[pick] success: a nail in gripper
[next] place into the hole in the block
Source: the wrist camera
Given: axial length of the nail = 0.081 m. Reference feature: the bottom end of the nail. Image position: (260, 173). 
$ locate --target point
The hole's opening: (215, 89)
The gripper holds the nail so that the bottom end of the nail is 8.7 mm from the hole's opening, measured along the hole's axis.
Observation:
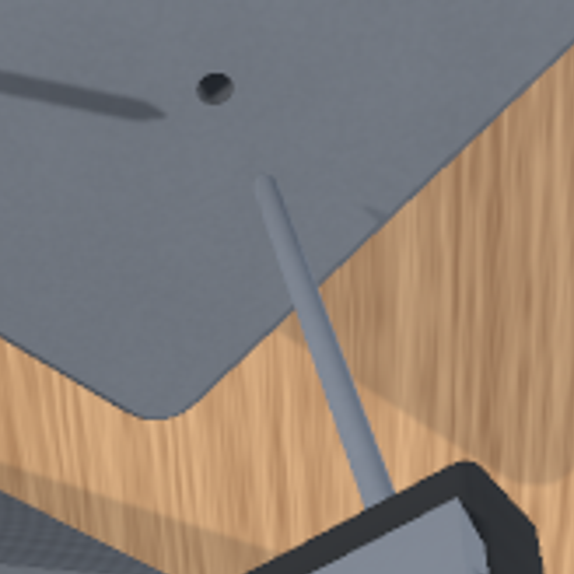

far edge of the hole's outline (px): (217, 104)
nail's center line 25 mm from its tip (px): (310, 308)
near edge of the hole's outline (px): (212, 73)
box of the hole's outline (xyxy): [196, 72, 233, 105]
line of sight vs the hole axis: 32 deg
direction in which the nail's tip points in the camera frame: [-0.07, -0.50, 0.86]
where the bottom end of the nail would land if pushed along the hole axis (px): (250, 112)
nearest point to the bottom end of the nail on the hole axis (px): (223, 149)
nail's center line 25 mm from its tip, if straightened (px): (294, 377)
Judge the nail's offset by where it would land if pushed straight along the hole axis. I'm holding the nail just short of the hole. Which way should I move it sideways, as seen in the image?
Left.
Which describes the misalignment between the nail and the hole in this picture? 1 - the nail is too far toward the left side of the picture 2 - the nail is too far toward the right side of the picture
2
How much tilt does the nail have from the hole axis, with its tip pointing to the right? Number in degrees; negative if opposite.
-4
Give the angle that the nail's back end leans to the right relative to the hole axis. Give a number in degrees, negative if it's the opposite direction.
4
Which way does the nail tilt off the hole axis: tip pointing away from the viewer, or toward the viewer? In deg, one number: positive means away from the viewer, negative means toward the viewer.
12
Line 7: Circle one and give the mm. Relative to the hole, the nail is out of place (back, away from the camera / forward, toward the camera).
Back, away from the camera, 2.7 mm
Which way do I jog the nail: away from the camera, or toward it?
toward
